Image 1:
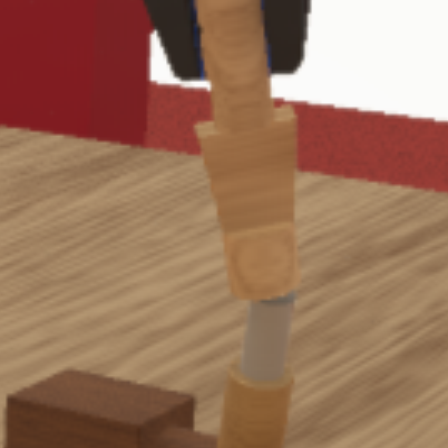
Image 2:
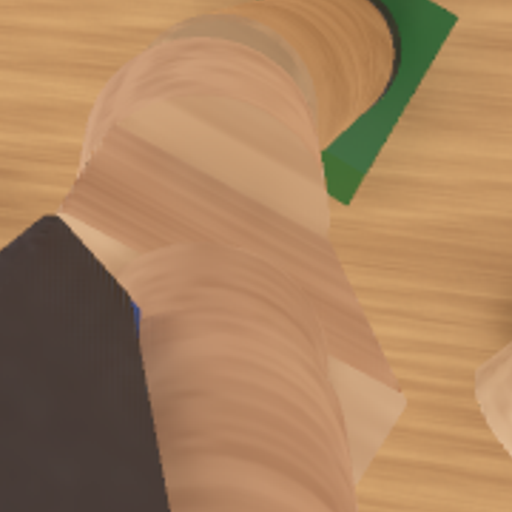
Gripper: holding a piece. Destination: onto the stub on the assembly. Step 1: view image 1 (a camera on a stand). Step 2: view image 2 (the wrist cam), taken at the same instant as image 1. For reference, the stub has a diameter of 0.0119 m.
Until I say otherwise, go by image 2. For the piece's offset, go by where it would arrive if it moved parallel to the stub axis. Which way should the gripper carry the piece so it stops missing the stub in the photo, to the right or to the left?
It should carry it to the left.
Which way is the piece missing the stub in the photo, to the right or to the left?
It's missing it to the right.
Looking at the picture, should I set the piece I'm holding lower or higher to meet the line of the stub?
higher
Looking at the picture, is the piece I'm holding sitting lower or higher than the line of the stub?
lower
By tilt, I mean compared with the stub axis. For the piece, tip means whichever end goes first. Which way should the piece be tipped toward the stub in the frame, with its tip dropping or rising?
dropping
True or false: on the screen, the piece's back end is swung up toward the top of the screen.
False
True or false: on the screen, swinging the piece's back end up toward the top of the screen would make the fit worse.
False
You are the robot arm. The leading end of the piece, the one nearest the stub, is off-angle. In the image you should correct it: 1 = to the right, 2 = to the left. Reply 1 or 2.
1
